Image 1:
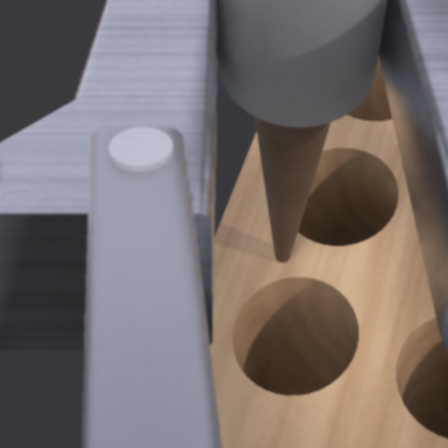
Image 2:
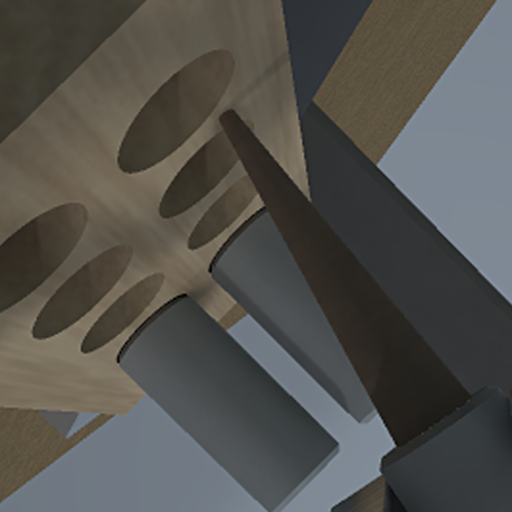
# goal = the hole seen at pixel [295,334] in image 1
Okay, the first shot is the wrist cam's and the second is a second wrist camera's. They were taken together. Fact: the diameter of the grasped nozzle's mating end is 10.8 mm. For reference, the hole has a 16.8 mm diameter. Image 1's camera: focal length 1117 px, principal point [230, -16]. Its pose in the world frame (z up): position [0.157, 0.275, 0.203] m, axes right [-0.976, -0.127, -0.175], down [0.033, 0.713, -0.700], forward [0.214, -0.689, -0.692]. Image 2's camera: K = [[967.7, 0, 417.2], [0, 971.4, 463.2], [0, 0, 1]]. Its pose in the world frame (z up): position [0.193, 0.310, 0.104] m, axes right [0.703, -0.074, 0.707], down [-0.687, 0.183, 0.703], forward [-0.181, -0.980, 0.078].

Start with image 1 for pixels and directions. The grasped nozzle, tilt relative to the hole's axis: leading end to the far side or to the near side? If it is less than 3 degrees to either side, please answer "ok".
far side

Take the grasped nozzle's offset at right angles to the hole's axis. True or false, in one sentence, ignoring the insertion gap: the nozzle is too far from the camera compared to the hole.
True, it is too far from the camera.

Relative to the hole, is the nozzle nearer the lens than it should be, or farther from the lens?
Farther

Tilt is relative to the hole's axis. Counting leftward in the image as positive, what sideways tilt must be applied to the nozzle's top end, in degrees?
9°

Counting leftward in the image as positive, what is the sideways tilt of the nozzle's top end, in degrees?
-9°
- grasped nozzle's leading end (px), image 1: [282, 255]
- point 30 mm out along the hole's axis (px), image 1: [259, 204]
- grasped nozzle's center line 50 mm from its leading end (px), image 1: [299, 25]
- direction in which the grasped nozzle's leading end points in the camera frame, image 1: [0.00, 0.66, 0.75]
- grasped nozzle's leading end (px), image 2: [226, 114]
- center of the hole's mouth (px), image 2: [177, 113]
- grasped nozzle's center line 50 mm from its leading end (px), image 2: [467, 471]
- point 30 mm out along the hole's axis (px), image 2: [380, 318]
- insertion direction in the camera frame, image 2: [-0.71, -0.70, -0.08]
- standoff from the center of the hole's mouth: 0 mm
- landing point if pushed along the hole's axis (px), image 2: [223, 112]
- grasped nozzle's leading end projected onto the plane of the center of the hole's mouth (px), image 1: [282, 257]

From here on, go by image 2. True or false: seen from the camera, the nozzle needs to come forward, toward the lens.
True

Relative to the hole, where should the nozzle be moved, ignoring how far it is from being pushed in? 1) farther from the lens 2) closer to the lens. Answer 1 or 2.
2

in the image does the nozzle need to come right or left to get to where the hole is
left

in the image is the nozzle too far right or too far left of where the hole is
too far right
